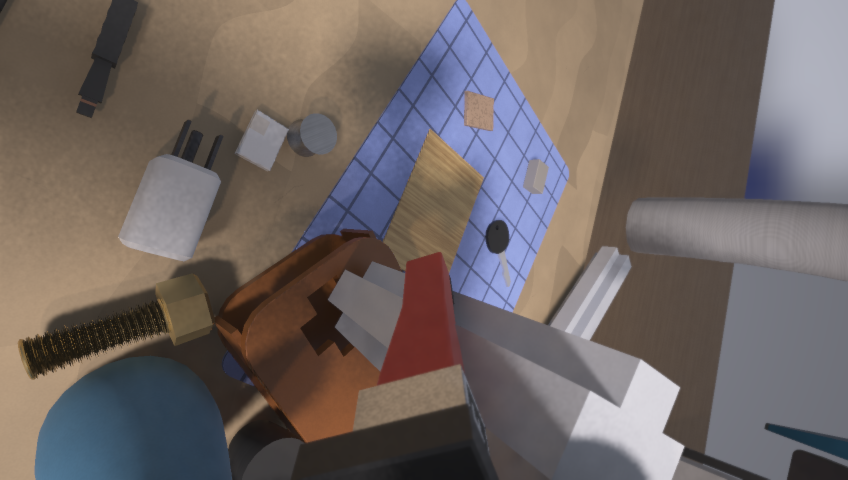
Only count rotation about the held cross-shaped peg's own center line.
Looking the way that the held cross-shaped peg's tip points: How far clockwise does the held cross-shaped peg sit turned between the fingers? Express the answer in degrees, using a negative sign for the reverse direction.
-30
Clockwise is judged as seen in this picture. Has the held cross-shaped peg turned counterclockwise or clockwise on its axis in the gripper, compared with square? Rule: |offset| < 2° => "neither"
counterclockwise
